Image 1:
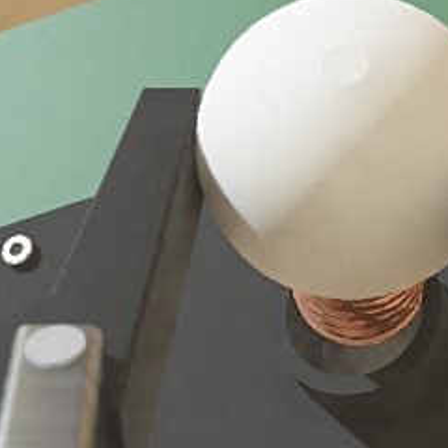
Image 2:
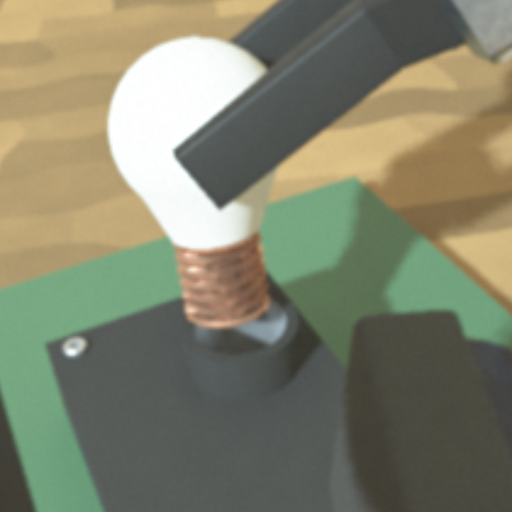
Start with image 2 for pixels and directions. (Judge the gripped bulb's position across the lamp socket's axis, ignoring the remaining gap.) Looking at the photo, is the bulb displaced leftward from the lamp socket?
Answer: Yes
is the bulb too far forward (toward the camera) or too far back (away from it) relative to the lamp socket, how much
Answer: too far back, 1.3 mm
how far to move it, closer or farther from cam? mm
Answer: closer, 1.3 mm
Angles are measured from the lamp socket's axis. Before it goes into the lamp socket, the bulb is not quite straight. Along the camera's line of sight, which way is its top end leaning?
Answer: Away from the camera
